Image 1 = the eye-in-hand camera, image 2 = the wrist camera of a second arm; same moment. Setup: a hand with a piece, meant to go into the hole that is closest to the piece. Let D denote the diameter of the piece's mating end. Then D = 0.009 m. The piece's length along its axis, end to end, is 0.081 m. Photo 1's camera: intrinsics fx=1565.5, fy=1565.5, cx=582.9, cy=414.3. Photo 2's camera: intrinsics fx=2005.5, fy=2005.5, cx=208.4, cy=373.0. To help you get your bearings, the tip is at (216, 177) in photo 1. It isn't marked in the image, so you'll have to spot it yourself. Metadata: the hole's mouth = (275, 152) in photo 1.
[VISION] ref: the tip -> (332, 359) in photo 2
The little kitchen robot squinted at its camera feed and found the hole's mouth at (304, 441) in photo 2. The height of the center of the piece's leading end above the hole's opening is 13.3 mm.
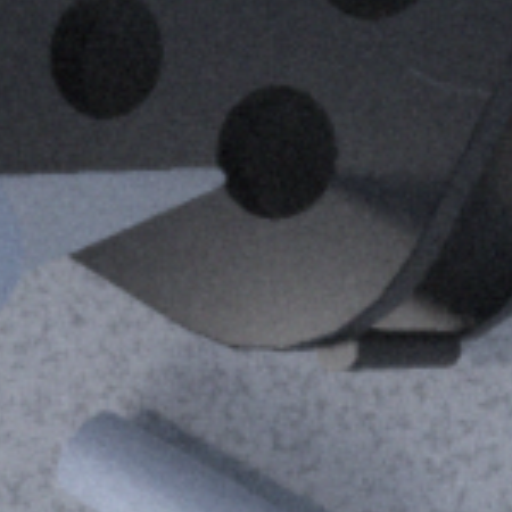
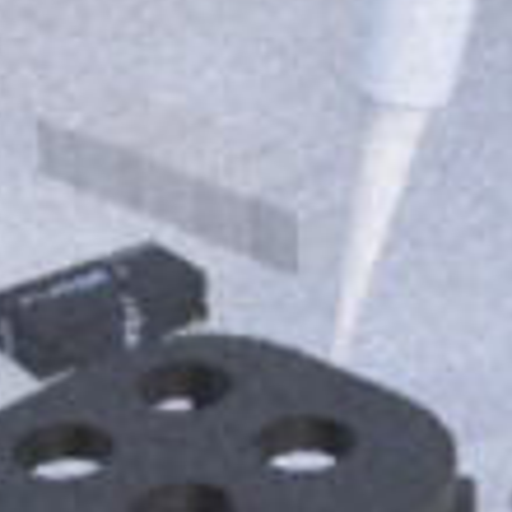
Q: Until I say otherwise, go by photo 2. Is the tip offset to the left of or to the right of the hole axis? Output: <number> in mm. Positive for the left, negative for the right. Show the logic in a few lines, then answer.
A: Tip at (332, 359), hole at (304, 441)
Gap along the axis ≈ 13.3 mm
Pushed straight in, it lands at (333, 443)
Its miss has a component of 28.8 px to the right
Scale that way ≈ 7.24 px/mm
Offset = 28.8 / 7.24 = 4.0 mm
Answer: -4.0

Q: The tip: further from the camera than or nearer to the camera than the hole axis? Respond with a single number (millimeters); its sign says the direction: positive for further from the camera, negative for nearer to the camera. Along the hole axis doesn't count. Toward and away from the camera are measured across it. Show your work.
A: Photo 2: tip at (332, 359), hole at (304, 441)
Photo 1: tip at (216, 177), hole at (275, 152)
Let g be the gap along the axis, d the offset away from photo 2's camera, and s the offset to the right in photo 2
s ≈ 4.0 mm
In photo 2 it looks 10.9 mm out along the axis: 0.85 g + 0.52 d = 10.9
In photo 1 it looks 5.0 mm out along the axis: 0.46 g - 0.78 d - 0.42 s = 5.0
Solving: g = 13.3 mm, d = -0.7 mm
Answer: -0.7

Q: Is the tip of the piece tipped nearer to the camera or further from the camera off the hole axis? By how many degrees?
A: Further, 3°

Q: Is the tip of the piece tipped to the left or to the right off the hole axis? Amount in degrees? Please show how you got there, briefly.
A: Tip at (332, 359)
50 mm back along its center line: (415, 17)
If it were straight, that would be at (329, 2)
The difference has a component of 85.0 px to the right
At about 8.22 px/mm, that's 85.0 / 8.22 = 10.3 mm
Its rear end leans asin(10.3 / 50) = 12° that way, so its tip points to the left
Answer: Left, 12°

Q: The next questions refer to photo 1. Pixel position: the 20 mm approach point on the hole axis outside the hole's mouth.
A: (179, 127)

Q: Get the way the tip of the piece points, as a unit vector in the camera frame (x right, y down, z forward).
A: [0.27, -0.25, 0.93]

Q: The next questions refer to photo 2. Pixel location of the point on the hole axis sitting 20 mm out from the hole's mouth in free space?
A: (302, 313)

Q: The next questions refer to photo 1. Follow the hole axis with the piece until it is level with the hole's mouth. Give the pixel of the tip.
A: (277, 190)
